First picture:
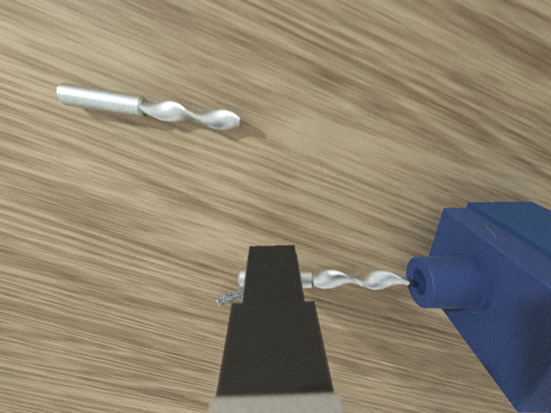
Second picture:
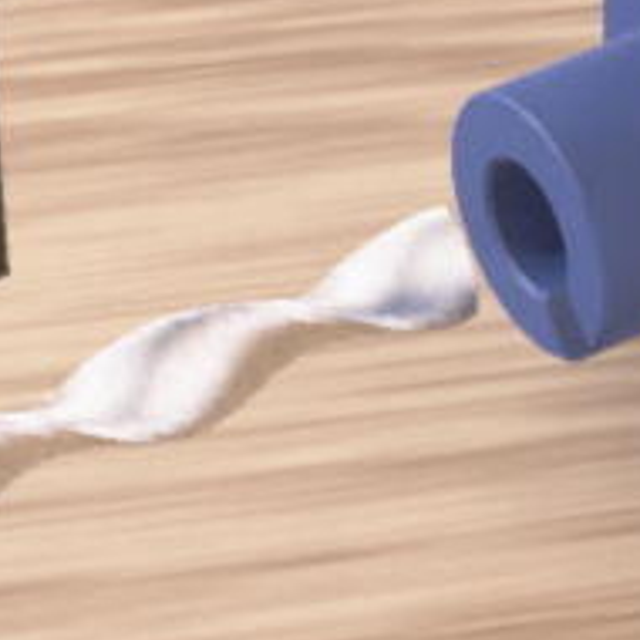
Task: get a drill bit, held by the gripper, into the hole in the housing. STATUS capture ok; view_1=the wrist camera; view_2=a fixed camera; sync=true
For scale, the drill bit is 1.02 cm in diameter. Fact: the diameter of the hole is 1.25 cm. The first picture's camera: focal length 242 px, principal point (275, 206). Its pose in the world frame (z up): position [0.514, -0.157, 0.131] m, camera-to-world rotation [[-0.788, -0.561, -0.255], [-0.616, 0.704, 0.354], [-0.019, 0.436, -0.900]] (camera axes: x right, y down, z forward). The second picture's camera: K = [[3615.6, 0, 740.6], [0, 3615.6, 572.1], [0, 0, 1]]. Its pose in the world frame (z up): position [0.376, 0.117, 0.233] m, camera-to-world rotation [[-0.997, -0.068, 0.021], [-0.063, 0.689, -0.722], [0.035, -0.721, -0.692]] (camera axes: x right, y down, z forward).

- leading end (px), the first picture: (404, 280)
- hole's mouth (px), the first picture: (418, 281)
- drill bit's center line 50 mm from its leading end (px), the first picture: (306, 278)
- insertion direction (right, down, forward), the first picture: [1.00, -0.01, -0.03]
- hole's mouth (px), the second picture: (525, 229)
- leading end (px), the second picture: (458, 261)
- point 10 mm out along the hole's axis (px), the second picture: (427, 268)
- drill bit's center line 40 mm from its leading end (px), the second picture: (43, 432)
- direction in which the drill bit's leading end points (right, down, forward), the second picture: [0.82, -0.39, 0.42]
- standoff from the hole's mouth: 6.7 mm
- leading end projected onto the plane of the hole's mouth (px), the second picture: (523, 235)
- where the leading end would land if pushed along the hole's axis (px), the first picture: (417, 280)
